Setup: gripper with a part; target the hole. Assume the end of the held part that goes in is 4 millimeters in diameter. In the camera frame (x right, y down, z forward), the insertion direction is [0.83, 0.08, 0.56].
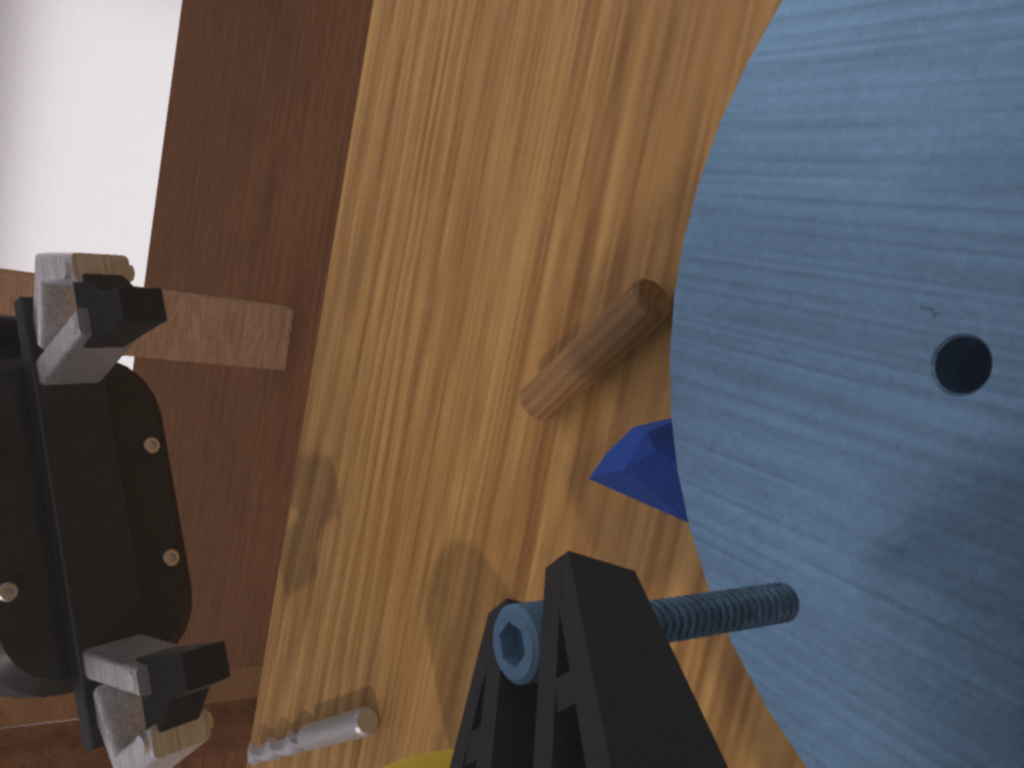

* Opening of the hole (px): (960, 364)
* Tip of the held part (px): (784, 601)
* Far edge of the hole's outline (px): (933, 367)
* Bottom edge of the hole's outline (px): (961, 393)
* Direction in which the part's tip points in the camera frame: [0.82, 0.04, 0.57]
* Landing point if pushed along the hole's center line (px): (847, 596)

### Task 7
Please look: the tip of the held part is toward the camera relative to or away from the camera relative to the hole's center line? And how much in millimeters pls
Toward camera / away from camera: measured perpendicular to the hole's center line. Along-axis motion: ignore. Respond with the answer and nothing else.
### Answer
Away, 12.9 mm

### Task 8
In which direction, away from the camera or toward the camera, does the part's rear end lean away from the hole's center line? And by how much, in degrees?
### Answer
Toward, 0.7°

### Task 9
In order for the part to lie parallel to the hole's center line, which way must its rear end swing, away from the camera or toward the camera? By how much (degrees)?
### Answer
Away, 0.7°

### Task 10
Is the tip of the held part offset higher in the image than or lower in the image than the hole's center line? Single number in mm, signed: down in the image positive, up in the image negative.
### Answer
23.6

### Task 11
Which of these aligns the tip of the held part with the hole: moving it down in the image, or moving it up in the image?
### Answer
Up
